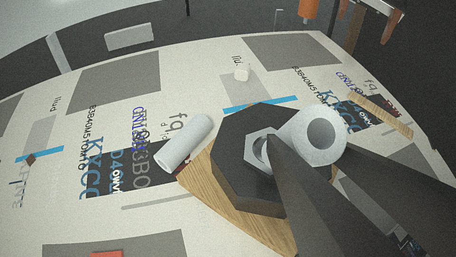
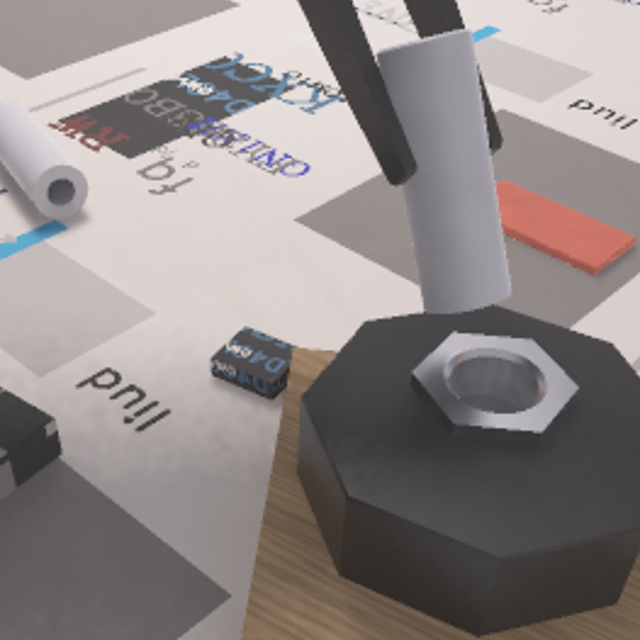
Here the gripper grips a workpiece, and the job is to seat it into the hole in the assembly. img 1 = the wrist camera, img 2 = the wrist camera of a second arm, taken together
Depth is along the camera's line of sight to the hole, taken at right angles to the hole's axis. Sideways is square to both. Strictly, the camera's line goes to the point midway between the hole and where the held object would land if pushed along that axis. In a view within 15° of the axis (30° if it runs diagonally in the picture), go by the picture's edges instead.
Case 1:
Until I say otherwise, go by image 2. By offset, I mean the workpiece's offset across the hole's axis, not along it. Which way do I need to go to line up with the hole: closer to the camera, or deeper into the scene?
Closer to the camera.
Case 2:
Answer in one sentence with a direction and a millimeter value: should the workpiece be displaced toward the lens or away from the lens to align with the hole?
It should be displaced 12 mm toward the lens.
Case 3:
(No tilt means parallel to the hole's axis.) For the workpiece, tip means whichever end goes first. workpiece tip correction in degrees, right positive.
-20
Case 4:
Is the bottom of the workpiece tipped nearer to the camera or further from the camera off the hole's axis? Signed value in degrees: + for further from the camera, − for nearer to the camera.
-20
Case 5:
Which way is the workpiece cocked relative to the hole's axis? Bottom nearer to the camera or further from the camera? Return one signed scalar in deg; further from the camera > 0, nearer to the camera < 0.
-20
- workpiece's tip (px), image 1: [279, 152]
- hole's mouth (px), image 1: [270, 149]
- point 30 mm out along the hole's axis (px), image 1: [276, 127]
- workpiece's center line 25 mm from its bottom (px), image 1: [288, 148]
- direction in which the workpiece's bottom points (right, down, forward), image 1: [-0.02, 0.21, 0.98]
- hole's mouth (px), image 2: [495, 379]
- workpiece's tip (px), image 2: [467, 300]
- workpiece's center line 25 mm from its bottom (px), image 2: [453, 222]
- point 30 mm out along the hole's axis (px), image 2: [512, 302]
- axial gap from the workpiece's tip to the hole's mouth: 20 mm
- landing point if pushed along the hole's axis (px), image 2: [458, 350]
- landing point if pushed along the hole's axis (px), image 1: [274, 166]
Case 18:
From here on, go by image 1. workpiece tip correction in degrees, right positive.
11
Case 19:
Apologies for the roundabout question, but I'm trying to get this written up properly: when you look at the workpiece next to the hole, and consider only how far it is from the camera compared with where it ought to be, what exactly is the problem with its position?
It's too close to the camera
